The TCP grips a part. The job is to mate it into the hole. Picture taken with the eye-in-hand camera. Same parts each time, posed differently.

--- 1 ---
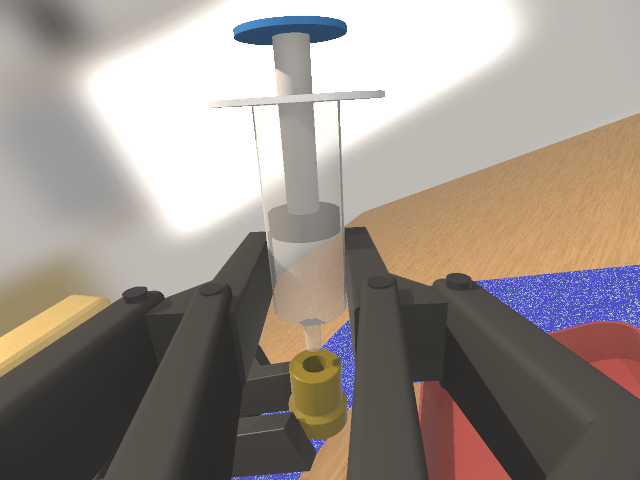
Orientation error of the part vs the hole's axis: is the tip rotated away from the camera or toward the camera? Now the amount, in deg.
0°
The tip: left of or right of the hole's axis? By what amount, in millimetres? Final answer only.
0.0 mm
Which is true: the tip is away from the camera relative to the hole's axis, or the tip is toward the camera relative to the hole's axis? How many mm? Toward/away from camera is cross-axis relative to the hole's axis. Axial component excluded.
0.0 mm
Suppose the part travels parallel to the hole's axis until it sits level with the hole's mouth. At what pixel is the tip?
(315, 363)
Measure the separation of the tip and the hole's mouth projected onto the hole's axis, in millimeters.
6.5 mm

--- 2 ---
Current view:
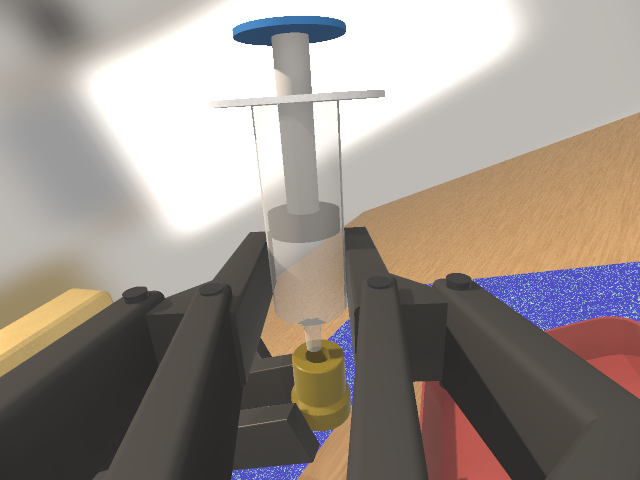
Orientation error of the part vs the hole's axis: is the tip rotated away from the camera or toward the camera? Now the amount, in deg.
0°
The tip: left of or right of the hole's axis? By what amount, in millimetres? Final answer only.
Left, 1.1 mm
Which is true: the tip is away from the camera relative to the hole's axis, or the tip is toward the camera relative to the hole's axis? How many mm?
Away, 0.2 mm
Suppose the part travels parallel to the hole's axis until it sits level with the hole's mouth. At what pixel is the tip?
(314, 354)
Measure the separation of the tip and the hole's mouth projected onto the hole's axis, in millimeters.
2.8 mm

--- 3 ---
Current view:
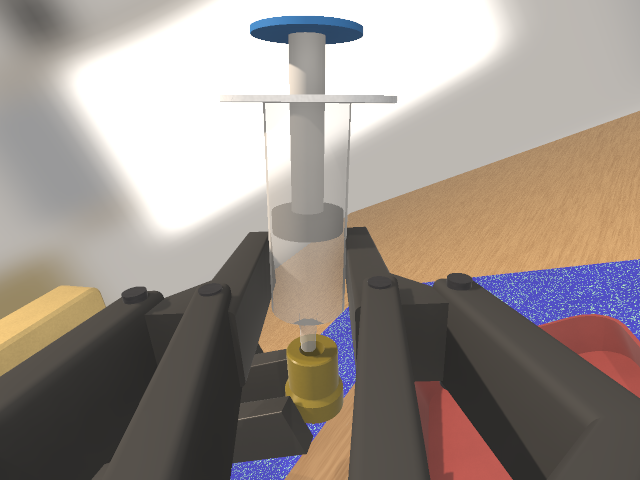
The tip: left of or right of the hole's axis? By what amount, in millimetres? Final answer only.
Left, 1.2 mm
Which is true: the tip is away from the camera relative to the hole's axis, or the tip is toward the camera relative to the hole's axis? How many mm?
Toward, 2.6 mm
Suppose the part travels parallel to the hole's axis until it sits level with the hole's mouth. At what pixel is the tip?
(308, 353)
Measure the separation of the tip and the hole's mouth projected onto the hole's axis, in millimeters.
2.4 mm

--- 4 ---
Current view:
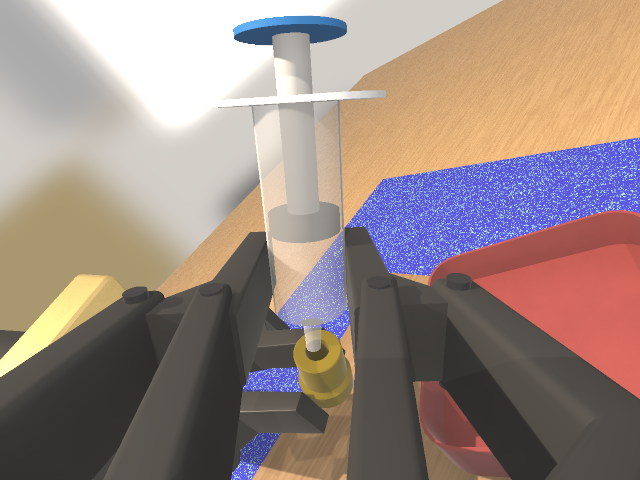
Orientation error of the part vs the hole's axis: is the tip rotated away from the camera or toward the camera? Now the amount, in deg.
Toward, 17°
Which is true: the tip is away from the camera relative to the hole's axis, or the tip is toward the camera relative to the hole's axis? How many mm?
Toward, 4.2 mm
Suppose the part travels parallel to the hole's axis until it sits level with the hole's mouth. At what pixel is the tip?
(318, 360)
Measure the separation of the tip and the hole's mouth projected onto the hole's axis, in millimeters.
7.9 mm

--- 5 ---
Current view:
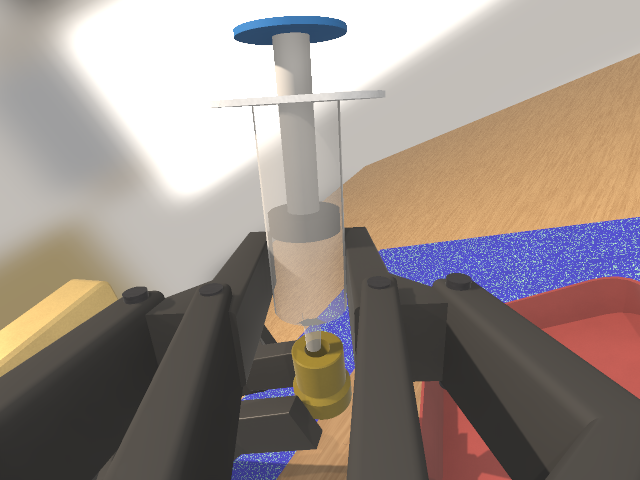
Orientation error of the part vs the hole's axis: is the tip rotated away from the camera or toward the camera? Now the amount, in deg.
Toward, 7°
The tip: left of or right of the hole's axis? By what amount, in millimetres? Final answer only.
Left, 1.1 mm
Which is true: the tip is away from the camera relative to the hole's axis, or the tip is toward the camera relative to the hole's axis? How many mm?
Toward, 1.1 mm
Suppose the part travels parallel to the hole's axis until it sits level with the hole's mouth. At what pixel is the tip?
(314, 350)
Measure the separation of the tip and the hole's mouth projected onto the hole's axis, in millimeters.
1.5 mm

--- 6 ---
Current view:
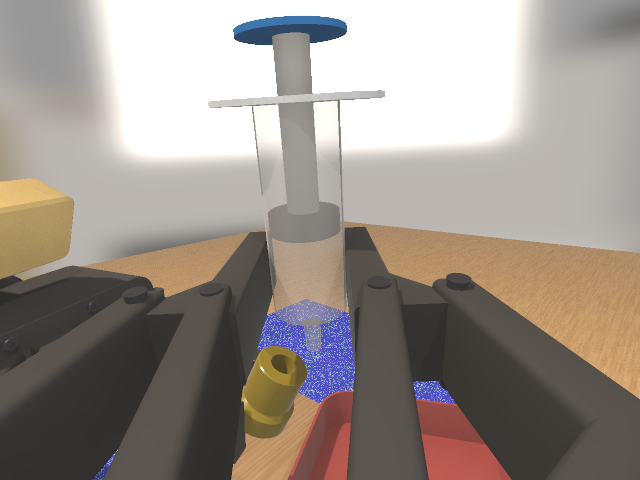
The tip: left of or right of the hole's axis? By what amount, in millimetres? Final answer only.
Right, 6.3 mm
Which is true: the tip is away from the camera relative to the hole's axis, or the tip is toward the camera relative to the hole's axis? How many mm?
Away, 3.8 mm
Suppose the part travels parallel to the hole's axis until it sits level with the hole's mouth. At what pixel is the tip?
(303, 366)
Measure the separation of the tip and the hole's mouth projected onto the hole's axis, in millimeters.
8.4 mm
